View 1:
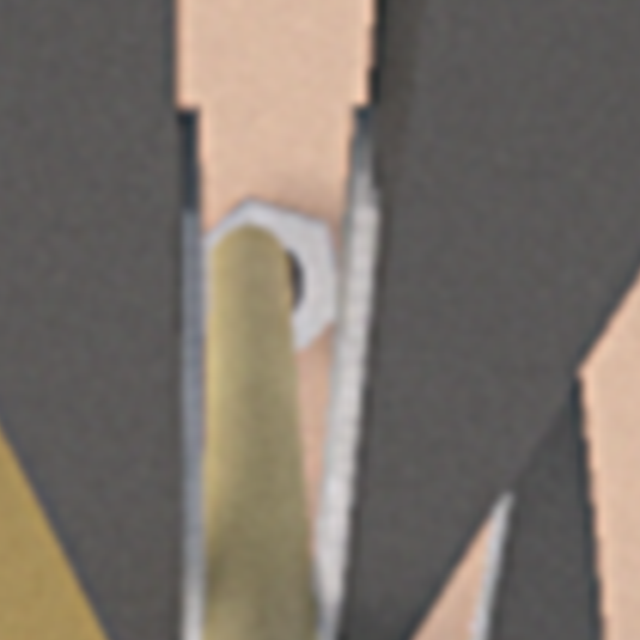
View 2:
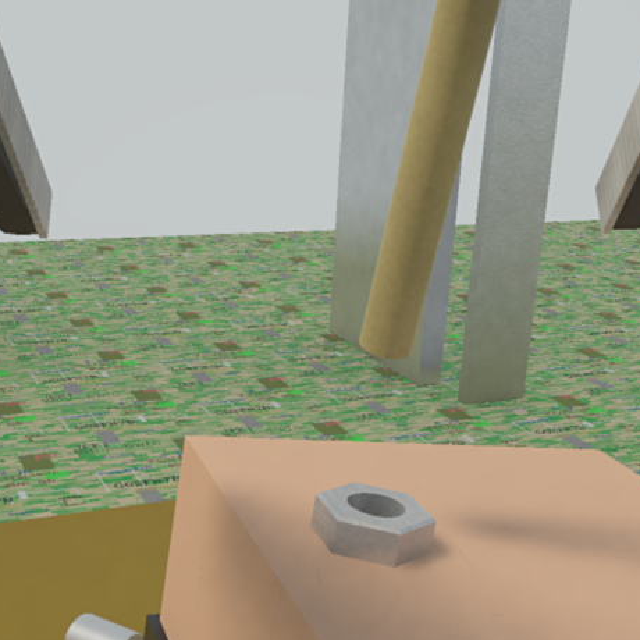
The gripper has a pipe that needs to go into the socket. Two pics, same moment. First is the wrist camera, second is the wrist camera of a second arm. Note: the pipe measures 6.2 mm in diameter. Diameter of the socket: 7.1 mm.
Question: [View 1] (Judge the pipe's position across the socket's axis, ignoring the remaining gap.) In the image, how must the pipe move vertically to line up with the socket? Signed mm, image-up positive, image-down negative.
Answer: -2.9 mm
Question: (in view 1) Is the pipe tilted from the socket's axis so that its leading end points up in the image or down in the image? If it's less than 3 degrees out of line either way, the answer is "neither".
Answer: up
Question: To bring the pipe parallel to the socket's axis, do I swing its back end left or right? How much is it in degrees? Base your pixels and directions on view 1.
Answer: 0 degrees
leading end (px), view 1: (249, 263)
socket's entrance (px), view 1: (265, 284)
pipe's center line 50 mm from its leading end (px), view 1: (256, 510)
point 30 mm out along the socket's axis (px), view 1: (275, 314)
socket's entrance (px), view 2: (376, 504)
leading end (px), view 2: (385, 346)
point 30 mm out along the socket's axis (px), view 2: (424, 258)
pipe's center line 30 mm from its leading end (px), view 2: (446, 92)
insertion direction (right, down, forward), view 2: [-0.15, 0.95, 0.28]
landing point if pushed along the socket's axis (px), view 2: (357, 493)
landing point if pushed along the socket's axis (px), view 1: (245, 249)
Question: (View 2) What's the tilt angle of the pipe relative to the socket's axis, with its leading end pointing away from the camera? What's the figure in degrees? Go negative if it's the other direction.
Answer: 12
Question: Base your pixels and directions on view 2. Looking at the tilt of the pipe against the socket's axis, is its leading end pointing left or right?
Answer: left
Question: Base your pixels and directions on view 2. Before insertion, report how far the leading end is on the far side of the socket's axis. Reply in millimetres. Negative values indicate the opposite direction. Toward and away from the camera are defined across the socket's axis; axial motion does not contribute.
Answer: 2.4
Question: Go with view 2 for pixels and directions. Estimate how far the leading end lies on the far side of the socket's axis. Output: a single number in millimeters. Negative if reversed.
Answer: 2.4
